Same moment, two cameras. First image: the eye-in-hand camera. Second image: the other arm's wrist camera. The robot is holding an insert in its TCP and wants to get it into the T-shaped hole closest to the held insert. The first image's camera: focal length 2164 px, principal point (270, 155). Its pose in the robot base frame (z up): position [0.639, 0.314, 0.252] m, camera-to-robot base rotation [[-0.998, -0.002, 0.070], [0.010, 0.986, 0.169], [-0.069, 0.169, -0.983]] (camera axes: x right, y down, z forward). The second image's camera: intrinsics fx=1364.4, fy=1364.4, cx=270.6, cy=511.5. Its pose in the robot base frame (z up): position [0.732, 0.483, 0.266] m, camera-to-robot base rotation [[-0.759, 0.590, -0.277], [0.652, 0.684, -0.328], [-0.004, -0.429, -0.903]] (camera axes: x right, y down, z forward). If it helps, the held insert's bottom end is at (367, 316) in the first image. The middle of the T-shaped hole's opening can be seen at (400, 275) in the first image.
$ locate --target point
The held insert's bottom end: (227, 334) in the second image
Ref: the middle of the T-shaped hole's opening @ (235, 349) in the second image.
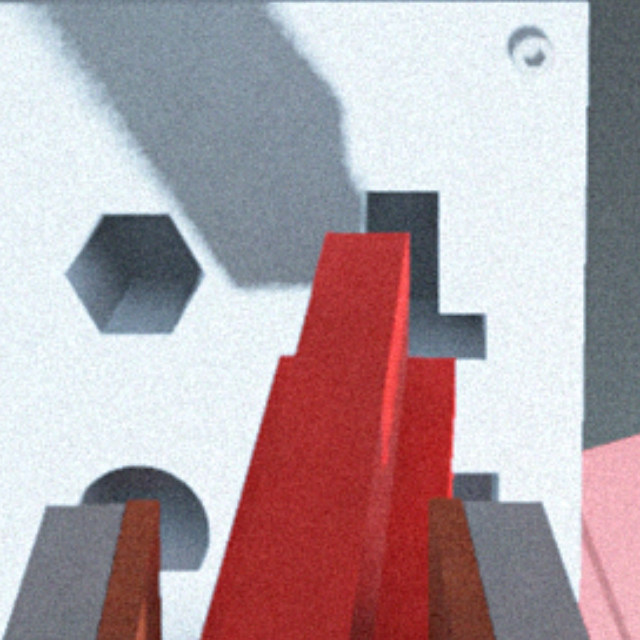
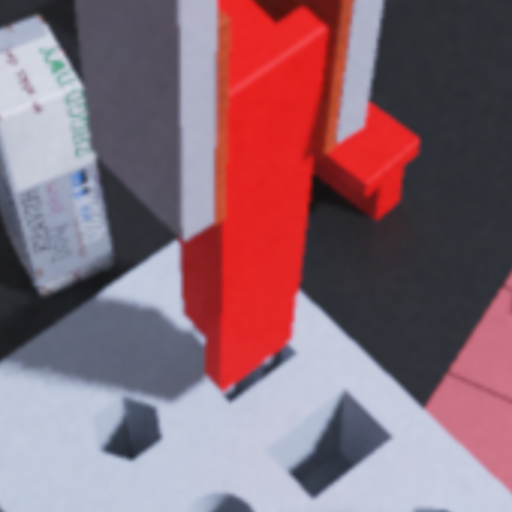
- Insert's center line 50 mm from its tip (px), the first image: (328, 534)
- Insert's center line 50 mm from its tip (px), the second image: (229, 193)
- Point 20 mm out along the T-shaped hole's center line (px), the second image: (232, 292)
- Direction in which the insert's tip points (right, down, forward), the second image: [-0.04, 0.33, 0.94]
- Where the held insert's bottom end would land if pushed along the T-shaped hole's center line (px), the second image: (229, 363)
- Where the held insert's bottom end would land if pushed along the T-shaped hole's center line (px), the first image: (370, 292)

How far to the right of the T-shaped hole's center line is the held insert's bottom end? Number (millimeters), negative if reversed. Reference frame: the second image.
-1.4

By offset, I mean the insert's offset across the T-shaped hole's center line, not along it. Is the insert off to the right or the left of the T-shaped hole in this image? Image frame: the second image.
The left

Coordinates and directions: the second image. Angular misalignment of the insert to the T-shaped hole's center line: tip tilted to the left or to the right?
Left

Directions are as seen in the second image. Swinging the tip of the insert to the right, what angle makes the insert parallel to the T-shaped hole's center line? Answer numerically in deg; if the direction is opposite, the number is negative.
+2

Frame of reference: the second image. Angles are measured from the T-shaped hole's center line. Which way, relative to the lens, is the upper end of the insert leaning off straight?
Toward the lens

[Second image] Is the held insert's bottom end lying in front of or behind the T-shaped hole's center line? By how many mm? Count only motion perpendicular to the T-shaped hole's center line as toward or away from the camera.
In front, 3.3 mm

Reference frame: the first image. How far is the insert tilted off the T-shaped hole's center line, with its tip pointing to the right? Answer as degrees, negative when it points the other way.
+2

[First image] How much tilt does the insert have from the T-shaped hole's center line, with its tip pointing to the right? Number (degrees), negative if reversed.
+2
